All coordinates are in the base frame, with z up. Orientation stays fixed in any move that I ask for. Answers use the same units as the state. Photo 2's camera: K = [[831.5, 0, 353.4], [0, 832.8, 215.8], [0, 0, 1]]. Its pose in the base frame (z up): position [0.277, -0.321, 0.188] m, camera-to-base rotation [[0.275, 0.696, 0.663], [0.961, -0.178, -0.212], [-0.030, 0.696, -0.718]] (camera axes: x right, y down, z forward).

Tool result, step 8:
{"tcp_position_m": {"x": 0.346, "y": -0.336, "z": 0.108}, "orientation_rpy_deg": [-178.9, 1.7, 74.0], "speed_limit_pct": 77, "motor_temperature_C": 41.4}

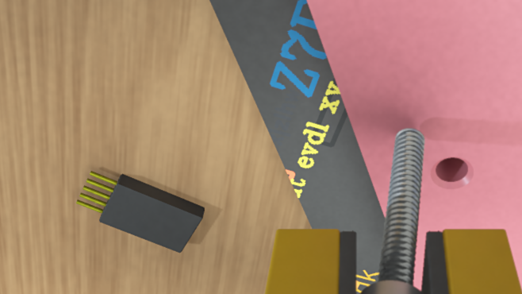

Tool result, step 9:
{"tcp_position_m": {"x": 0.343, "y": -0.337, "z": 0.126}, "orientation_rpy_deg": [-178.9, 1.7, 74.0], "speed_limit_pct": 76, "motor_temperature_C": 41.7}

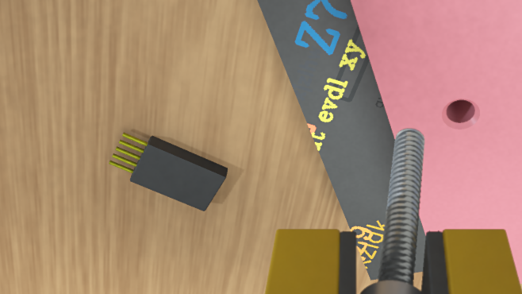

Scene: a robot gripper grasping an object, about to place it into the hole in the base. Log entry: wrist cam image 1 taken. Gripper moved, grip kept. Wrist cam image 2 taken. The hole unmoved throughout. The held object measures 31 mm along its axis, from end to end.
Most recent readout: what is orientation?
[-178.9, 1.7, 74.0]
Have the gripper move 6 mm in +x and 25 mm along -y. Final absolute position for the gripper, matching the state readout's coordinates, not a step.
{"x": 0.349, "y": -0.362, "z": 0.126}
